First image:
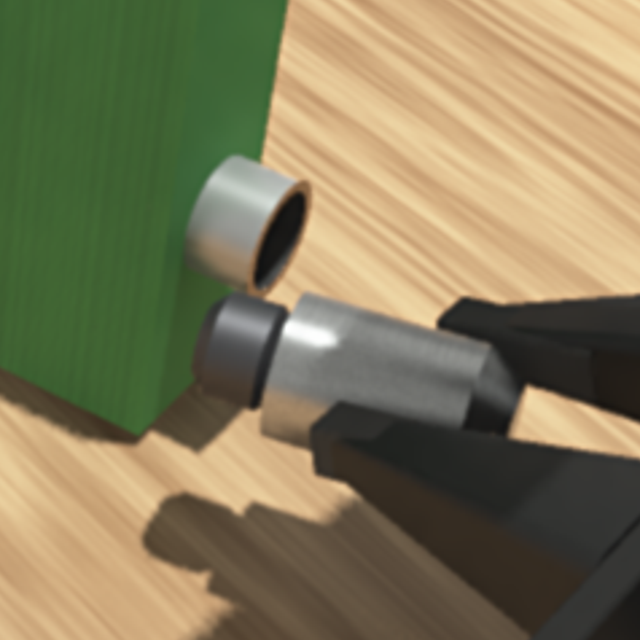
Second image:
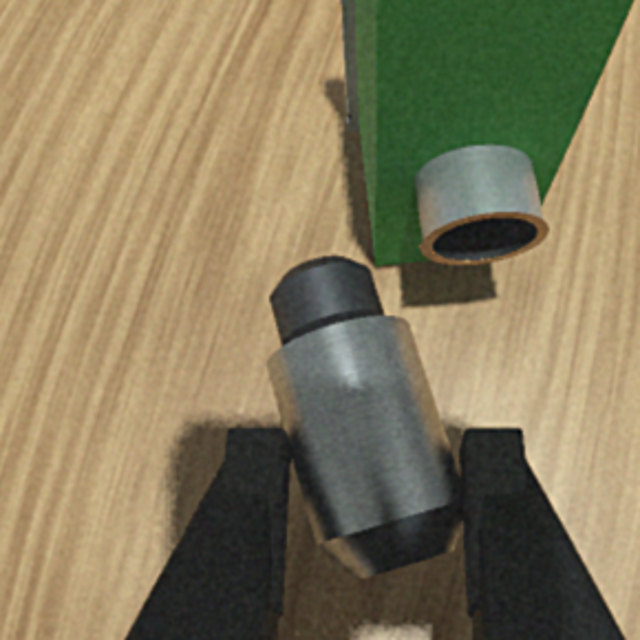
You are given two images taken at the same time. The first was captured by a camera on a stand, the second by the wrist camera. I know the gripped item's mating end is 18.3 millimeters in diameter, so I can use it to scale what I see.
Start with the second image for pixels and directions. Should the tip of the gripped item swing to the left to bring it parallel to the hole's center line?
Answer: No
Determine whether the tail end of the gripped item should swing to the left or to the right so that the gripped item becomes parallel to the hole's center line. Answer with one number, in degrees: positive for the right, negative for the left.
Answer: -11
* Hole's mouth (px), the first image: (279, 240)
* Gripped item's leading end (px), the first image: (204, 338)
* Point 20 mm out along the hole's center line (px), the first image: (382, 285)
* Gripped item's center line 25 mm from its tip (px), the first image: (350, 383)
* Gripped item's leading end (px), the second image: (316, 272)
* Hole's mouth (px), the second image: (485, 240)
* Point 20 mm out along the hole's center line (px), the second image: (503, 349)
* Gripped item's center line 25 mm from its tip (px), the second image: (356, 408)
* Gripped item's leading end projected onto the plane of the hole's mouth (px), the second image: (315, 259)
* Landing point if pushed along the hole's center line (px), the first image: (192, 332)
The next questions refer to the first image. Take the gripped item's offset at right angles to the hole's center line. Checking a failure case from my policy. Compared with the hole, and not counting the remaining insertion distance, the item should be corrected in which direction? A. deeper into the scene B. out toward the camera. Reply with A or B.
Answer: A
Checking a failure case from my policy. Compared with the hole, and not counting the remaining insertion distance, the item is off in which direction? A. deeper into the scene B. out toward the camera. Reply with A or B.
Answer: B
